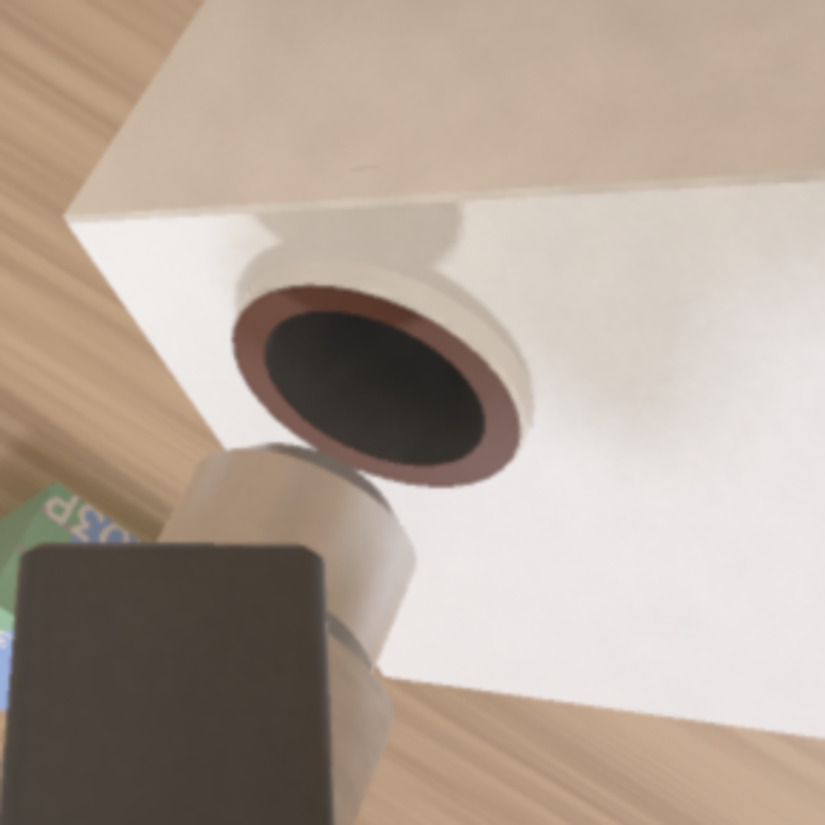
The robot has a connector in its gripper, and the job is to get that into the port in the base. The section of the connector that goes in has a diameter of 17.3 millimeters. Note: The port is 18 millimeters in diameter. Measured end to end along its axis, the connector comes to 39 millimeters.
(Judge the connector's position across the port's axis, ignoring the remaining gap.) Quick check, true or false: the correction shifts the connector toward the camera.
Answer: False
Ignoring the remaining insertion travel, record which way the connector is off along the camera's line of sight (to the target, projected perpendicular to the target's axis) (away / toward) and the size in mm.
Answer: Toward, 0.9 mm
